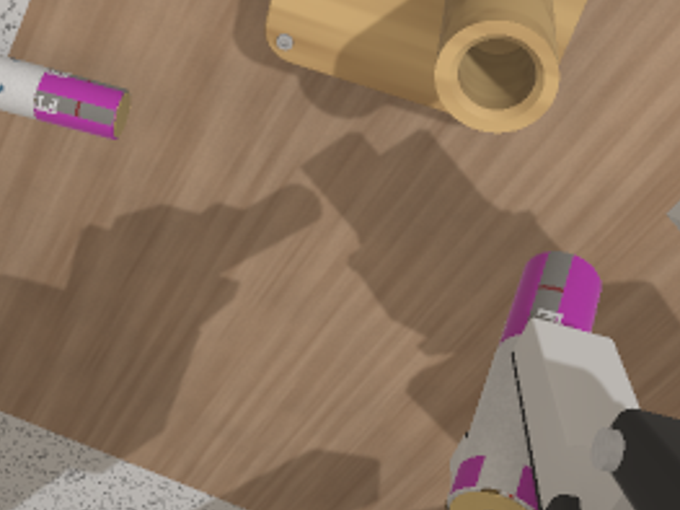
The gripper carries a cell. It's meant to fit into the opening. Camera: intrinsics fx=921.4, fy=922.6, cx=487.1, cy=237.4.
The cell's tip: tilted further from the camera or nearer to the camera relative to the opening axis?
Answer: Nearer
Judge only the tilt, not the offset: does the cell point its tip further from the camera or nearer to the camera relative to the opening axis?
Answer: Nearer
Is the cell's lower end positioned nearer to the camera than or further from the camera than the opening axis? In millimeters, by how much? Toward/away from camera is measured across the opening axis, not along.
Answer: 20 mm further
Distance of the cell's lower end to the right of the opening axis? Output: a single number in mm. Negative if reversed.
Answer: 11
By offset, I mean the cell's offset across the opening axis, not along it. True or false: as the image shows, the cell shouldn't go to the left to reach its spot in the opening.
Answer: False
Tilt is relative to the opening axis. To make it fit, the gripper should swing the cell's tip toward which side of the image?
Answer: Left
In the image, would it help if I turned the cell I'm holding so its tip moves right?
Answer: No
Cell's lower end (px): [562, 280]
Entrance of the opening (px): [496, 78]
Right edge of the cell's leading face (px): [601, 285]
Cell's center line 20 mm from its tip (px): [538, 362]
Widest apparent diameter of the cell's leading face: 80 px
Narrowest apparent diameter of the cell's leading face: 57 px
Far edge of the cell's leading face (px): [562, 308]
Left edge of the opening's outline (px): [457, 80]
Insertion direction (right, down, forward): [0.02, -0.60, 0.80]
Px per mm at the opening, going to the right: 5.0
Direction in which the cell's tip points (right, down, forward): [0.25, -0.64, 0.73]
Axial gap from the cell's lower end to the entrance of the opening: 39 mm
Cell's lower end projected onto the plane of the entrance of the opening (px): [554, 161]
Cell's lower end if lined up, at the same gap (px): [494, 189]
